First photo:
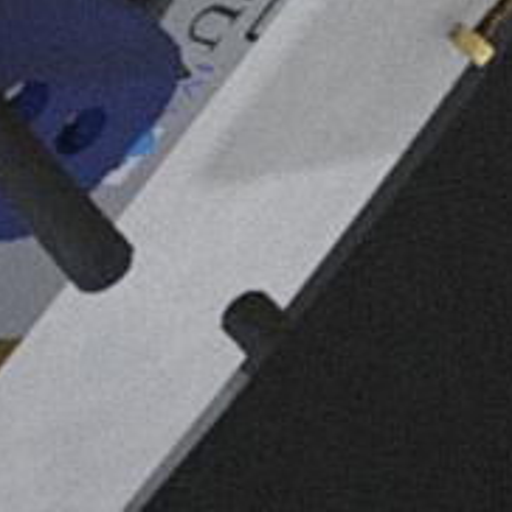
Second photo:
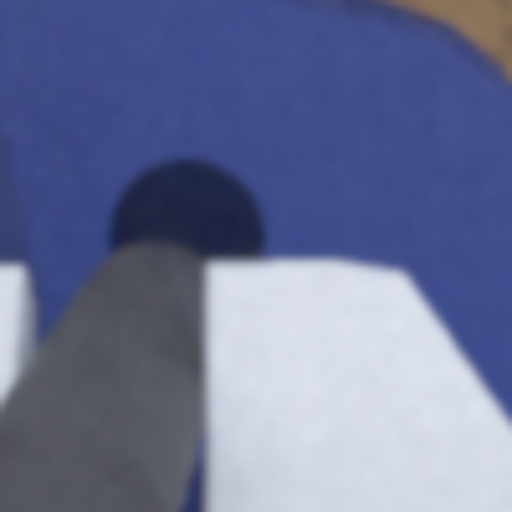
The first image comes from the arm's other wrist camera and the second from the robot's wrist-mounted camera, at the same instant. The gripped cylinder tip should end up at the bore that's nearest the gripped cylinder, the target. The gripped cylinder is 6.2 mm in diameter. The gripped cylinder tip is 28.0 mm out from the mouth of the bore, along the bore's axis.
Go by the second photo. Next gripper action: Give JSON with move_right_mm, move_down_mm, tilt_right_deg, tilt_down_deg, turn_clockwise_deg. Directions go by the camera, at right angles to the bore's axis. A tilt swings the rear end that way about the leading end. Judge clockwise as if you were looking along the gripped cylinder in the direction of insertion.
{"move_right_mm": -0.2, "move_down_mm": -0.4, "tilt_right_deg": 0, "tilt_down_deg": 0, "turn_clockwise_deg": 0}
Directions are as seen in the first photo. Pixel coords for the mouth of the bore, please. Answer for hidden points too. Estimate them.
[81, 131]
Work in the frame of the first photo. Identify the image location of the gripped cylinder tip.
[237, 304]
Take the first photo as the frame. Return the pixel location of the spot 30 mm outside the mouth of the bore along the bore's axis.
[253, 315]
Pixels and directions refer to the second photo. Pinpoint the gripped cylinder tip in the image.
[155, 318]
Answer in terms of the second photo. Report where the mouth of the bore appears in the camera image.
[186, 237]
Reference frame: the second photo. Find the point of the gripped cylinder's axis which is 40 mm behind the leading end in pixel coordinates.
[70, 493]
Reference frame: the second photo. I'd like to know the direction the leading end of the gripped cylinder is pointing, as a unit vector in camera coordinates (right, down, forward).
[0.08, -0.09, 0.99]
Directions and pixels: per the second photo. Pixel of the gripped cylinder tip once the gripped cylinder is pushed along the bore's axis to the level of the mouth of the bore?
[191, 245]
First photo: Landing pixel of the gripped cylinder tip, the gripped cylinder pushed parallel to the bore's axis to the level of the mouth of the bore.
[78, 132]
